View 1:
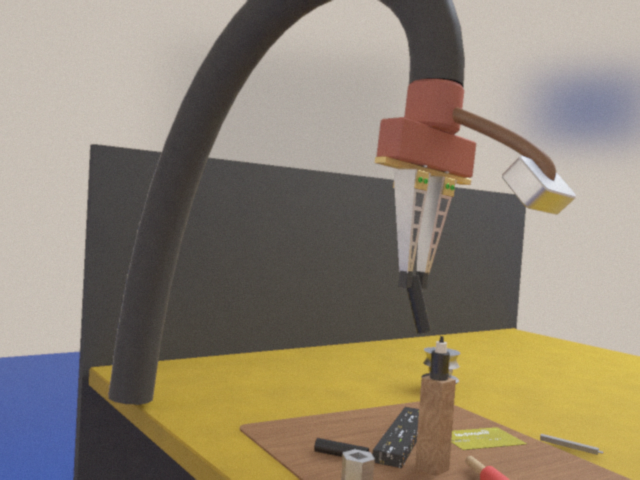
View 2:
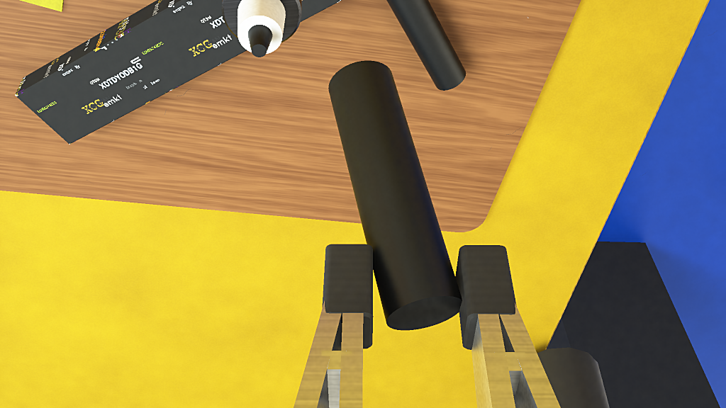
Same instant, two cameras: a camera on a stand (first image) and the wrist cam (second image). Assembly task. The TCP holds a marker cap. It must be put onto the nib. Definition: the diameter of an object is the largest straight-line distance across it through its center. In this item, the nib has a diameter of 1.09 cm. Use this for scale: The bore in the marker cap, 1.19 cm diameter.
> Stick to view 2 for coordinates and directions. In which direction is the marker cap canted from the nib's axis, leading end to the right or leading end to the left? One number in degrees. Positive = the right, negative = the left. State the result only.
-9
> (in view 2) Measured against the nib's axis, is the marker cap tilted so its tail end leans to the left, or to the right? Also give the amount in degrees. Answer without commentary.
Right, 9°
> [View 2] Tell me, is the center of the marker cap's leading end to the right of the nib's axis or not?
Yes
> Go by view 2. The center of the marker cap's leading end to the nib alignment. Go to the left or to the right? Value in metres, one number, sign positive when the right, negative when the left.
-0.0216
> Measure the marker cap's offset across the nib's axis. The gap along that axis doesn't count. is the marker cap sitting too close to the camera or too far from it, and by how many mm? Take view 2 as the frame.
too far from the camera, 4.8 mm
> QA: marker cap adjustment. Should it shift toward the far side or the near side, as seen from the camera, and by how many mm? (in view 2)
Near side, 4.8 mm
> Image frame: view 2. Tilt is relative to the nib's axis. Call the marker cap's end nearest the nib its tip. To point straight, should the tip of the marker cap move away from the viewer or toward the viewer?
away
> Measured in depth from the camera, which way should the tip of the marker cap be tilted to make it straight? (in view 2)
Away from the camera
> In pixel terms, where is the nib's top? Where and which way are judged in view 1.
(441,336)
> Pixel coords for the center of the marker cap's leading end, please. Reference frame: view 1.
(424,331)
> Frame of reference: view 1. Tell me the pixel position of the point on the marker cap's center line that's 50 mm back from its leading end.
(412,281)
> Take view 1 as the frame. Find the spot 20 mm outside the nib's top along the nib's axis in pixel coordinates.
(443,316)
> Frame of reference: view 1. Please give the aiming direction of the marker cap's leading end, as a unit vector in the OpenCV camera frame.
[0.22, 0.98, -0.04]
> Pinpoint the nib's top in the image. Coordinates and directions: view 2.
(259,50)
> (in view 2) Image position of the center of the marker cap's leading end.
(360,82)
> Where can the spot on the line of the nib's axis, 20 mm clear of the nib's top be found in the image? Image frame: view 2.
(254,107)
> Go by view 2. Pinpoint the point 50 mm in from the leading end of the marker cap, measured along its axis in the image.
(418,290)
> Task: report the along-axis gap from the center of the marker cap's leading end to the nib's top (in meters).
0.0050 m
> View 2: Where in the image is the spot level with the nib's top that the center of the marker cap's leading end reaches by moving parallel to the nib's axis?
(359,69)
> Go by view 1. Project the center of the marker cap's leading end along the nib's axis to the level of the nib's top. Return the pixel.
(423,336)
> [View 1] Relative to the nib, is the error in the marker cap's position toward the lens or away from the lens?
Toward the lens
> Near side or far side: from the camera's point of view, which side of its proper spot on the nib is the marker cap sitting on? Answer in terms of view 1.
Near side
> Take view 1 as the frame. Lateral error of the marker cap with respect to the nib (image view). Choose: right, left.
Left
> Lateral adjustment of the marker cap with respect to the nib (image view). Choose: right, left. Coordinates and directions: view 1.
Right
